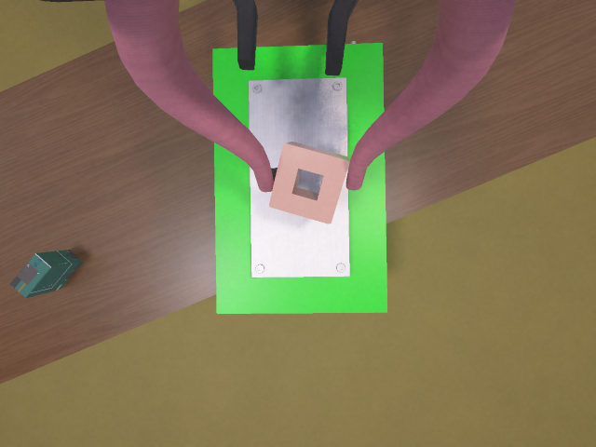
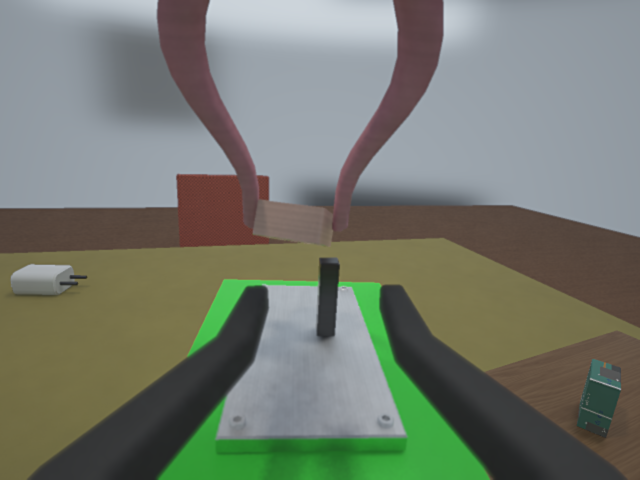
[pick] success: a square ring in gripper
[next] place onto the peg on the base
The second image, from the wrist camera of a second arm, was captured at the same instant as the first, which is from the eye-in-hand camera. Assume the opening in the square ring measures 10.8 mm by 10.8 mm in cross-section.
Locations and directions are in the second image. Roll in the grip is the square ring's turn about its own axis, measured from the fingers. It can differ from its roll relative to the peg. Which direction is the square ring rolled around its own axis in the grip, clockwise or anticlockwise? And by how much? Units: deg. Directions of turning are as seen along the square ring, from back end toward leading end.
Clockwise, 16 deg
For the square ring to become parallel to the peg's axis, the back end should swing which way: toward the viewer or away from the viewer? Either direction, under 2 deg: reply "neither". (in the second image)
Toward
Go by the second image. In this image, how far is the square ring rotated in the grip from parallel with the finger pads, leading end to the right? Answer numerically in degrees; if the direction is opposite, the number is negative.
-7
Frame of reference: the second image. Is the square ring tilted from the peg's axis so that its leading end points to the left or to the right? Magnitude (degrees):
Left, 6 deg
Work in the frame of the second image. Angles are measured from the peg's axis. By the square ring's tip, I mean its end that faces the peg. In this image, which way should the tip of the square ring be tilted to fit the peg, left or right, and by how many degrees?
Right, 6 degrees
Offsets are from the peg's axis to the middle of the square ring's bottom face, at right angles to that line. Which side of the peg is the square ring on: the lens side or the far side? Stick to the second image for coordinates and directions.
the far side
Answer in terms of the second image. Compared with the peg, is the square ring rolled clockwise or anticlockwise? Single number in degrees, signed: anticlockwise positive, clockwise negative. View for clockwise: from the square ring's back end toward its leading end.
-17
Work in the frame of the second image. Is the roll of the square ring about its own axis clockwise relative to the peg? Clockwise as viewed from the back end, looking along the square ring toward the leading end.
Yes
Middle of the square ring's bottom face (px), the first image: (311, 179)
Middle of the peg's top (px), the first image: (278, 176)
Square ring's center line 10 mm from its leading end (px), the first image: (308, 183)
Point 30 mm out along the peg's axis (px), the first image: (271, 165)
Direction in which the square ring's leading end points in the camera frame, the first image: [0.15, -0.29, 0.95]
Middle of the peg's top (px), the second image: (329, 260)
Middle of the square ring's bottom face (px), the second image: (293, 241)
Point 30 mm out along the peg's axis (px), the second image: (333, 189)
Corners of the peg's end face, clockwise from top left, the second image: (320, 257), (336, 257), (338, 263), (321, 262)
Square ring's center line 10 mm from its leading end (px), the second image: (297, 217)
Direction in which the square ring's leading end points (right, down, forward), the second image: [-0.15, 0.99, -0.03]
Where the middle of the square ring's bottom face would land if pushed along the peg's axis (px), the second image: (293, 257)
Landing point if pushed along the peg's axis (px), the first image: (311, 181)
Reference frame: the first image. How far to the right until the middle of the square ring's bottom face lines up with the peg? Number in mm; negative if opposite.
-15.4
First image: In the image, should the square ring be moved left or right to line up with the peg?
Left
